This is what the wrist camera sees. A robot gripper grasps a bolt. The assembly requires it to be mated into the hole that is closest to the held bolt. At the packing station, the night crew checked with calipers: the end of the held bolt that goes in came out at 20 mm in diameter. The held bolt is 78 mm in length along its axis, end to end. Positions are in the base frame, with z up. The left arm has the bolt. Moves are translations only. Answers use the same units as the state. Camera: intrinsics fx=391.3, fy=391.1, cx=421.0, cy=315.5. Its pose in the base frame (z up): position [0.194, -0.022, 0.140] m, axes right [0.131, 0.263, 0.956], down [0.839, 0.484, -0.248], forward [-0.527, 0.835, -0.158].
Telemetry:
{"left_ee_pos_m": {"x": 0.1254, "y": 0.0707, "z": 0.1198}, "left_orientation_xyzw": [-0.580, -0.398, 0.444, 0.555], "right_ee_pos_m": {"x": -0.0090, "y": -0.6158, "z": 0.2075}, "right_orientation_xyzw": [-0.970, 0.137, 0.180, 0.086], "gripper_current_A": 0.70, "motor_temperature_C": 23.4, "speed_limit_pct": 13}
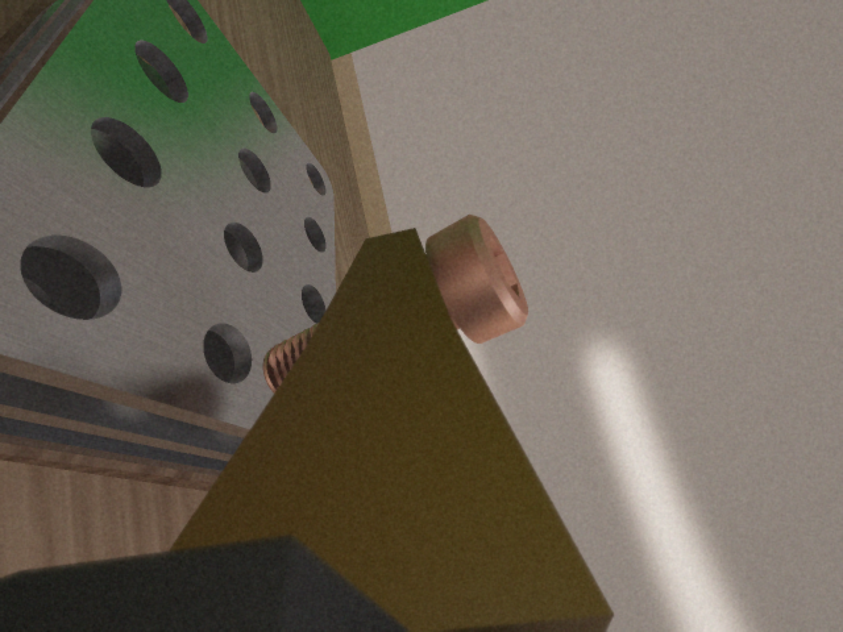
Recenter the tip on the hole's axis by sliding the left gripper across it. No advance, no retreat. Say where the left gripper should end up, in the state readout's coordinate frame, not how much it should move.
{"x": 0.1163, "y": 0.0622, "z": 0.1189}

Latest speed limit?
13%
